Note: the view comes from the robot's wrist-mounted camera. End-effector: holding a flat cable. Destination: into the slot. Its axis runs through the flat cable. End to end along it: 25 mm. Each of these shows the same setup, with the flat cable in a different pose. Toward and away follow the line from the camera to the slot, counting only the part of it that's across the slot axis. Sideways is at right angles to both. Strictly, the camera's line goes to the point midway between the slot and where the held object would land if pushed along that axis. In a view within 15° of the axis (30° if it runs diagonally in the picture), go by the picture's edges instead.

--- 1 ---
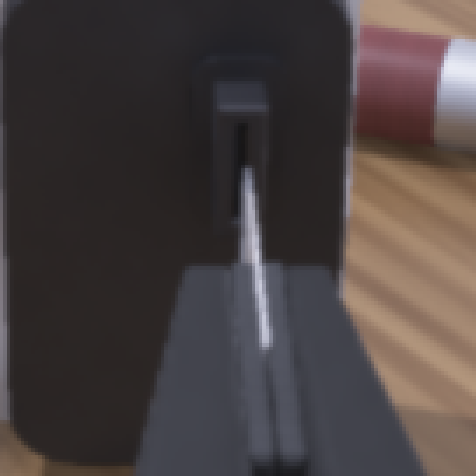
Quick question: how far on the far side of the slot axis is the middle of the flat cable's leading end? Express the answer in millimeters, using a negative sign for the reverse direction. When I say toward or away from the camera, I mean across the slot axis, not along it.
0.0
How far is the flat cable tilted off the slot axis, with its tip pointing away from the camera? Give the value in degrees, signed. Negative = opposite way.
0
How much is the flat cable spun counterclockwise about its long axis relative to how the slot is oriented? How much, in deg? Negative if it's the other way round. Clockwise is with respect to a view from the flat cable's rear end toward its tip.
0
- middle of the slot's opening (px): x=241, y=173

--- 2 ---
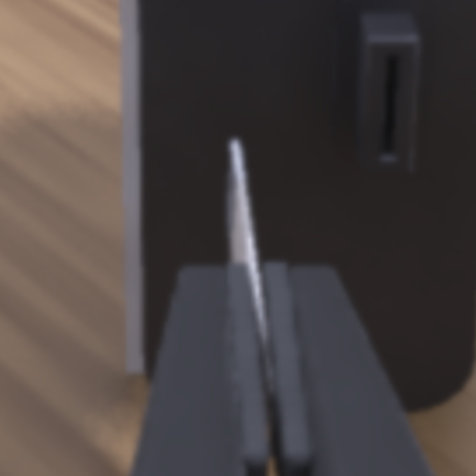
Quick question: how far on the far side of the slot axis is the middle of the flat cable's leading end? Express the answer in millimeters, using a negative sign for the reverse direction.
1.1
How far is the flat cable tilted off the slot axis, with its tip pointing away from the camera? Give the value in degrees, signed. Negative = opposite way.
-20
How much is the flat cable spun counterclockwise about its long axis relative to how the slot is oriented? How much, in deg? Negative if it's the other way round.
-1
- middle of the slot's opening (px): x=390, y=107

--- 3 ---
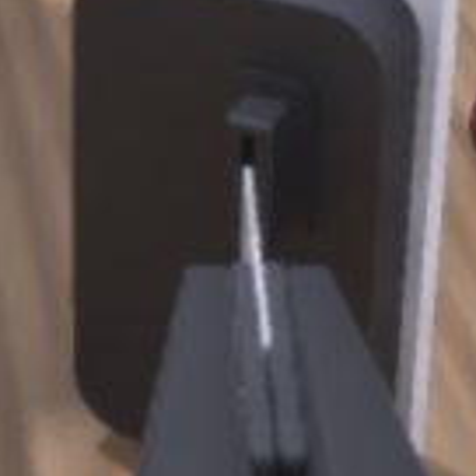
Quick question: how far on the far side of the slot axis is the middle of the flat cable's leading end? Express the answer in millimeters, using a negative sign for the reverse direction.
-4.1
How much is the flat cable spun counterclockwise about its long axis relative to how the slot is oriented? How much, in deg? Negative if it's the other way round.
0
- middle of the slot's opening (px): x=245, y=186

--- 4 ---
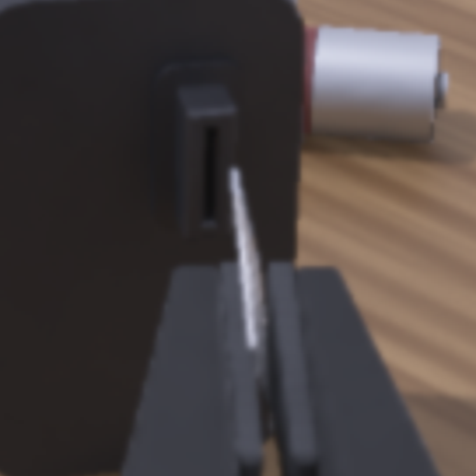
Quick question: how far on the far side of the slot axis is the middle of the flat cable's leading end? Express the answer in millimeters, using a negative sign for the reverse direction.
-1.3
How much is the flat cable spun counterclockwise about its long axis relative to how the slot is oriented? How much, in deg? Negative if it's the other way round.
13
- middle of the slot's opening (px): x=210, y=176
